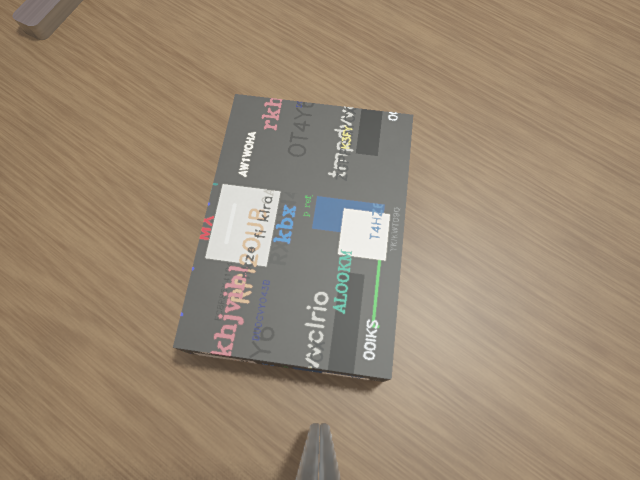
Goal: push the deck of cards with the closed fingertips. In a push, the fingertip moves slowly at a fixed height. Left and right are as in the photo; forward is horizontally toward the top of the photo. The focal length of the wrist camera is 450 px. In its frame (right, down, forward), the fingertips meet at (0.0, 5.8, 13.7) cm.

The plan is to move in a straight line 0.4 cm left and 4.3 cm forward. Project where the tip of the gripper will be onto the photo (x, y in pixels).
(307, 290)

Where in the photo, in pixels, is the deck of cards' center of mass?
(305, 230)

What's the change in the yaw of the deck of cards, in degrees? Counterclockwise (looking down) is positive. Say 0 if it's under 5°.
0
